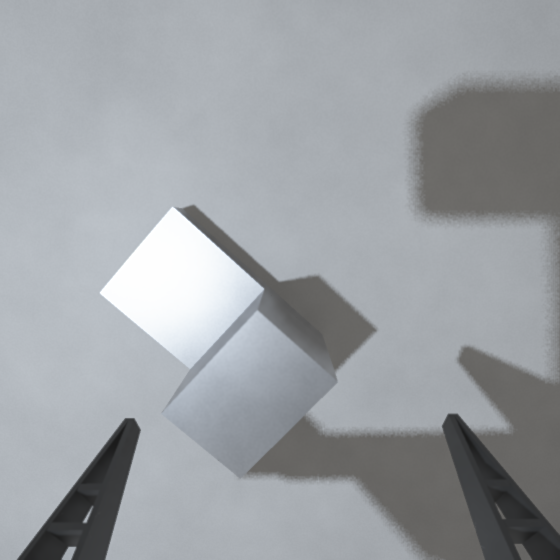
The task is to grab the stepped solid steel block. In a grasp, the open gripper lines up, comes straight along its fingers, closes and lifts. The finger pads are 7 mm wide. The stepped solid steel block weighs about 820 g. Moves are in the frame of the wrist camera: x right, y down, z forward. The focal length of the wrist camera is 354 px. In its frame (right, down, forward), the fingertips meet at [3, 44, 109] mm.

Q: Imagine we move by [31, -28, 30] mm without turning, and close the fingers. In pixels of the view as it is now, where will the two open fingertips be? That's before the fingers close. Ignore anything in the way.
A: [246, 322] and [488, 317]

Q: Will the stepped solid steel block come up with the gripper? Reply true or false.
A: false
